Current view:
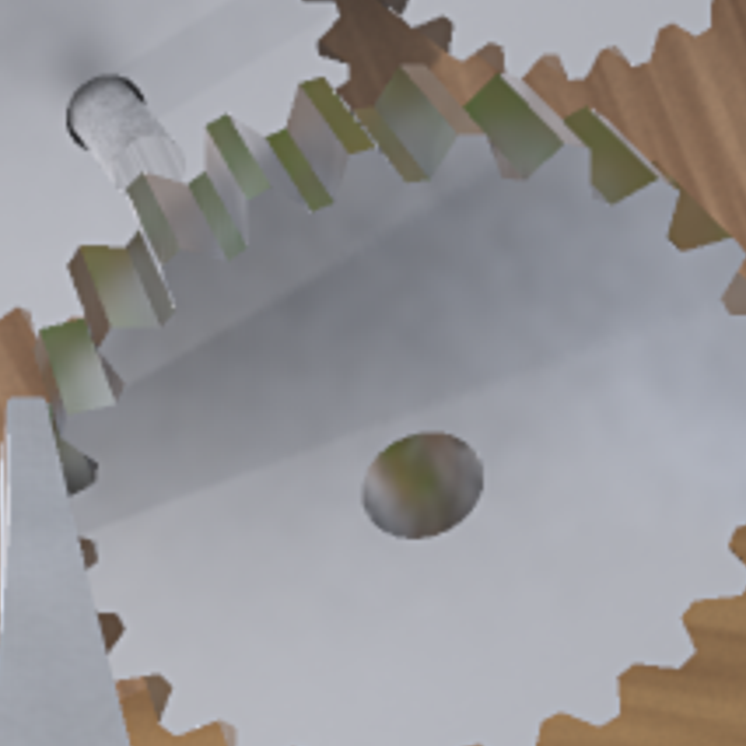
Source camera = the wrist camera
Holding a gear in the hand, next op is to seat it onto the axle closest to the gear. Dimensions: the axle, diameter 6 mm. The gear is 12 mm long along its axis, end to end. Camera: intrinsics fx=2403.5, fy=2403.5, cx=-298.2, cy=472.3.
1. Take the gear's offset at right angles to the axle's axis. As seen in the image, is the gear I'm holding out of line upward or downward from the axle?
upward
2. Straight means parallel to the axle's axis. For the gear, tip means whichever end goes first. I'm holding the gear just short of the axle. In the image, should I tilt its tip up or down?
Down
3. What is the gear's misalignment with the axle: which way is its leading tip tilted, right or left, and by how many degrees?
Right, 5 degrees
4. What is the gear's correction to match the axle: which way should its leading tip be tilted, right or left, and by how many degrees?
Left, 5 degrees
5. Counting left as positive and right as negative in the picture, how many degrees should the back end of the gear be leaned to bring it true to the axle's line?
-5°
